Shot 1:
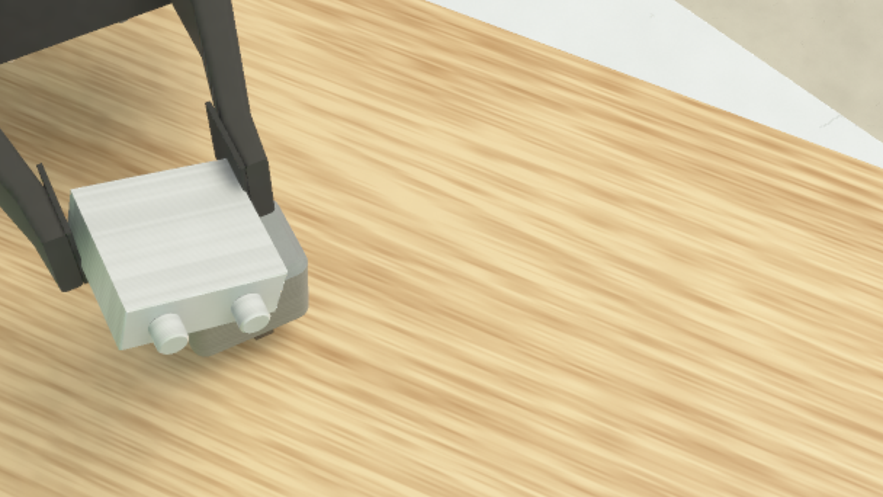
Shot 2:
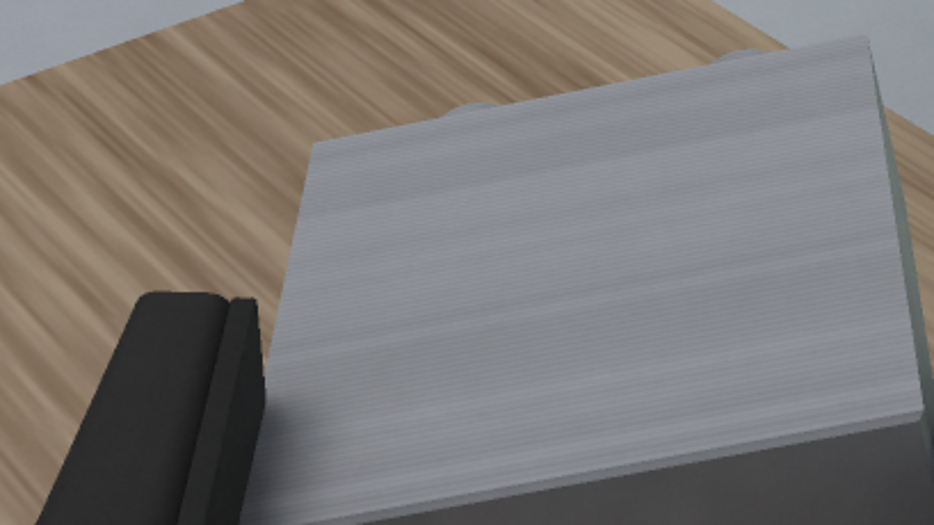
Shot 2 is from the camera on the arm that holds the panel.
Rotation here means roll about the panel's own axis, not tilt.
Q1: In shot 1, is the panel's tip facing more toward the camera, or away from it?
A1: toward
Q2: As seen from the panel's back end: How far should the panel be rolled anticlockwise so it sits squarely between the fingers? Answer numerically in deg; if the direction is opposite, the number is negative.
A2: -15.7
